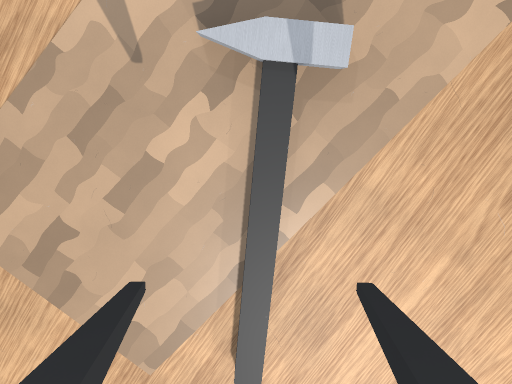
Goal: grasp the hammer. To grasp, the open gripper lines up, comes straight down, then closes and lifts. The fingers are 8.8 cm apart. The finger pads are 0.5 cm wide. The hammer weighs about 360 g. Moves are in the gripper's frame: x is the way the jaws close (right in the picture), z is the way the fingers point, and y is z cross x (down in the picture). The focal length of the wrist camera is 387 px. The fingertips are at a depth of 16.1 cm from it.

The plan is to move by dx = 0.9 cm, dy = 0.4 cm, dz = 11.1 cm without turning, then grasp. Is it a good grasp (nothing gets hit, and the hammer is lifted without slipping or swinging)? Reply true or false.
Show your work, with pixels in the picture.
Open fingertips: (201, 211) and (328, 212)
Their height above the table: 0.8 cm
Way in: clear.
The fingers overlap it by 0.9 cm from their tips.
Width at the pads: 2.0 cm
Once gripped, the pads press on it about 5° from head-on.
Weight: about 360 g
Center of mass: (283, 75), 9.2 cm horizontally from the middle of where it's gripped
That's more twist than the pads can resist.
Answer: false

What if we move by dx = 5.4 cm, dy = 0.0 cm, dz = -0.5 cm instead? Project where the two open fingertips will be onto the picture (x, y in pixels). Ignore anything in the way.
(276, 292) and (491, 293)

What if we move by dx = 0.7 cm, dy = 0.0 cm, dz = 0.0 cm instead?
(162, 285) and (373, 286)

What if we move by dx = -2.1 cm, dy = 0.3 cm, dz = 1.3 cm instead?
(108, 276) and (303, 277)

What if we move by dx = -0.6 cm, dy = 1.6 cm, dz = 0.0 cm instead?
(133, 318) and (339, 319)
